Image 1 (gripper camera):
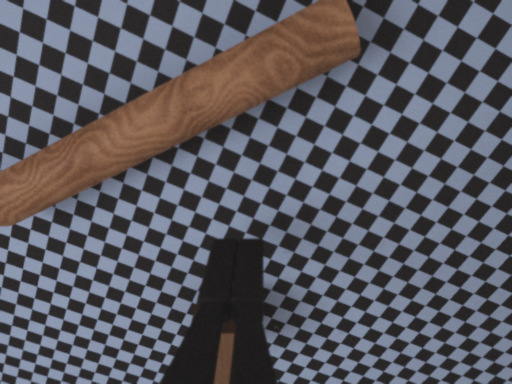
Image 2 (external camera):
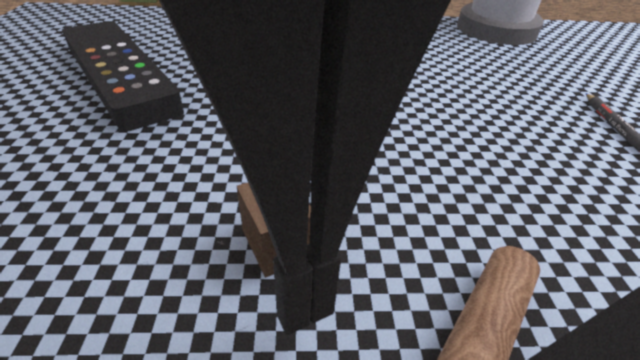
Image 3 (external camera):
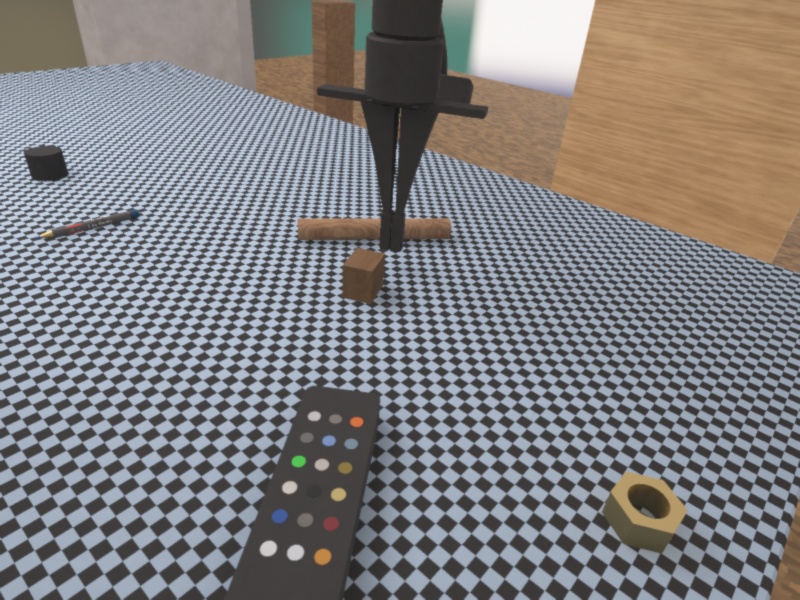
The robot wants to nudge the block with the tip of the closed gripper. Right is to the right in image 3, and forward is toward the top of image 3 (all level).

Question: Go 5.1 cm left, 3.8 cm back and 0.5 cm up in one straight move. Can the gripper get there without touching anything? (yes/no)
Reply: no
